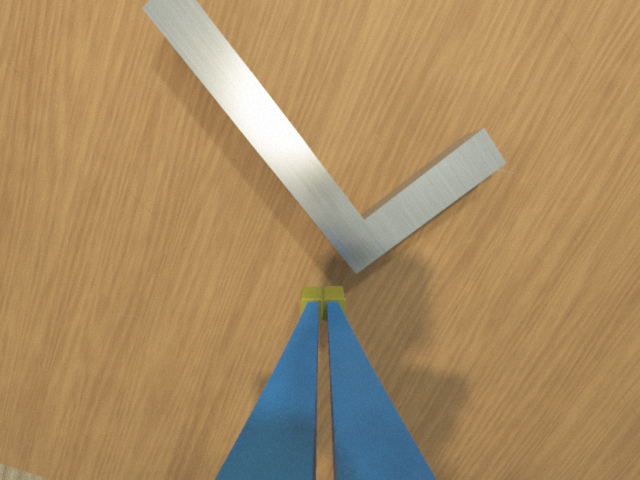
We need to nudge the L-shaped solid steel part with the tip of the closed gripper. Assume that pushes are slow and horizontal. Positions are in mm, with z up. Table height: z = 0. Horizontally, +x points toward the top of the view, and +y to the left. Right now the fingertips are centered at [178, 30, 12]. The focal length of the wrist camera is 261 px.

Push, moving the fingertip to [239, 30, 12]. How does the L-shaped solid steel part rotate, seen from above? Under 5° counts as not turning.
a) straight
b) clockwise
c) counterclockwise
c
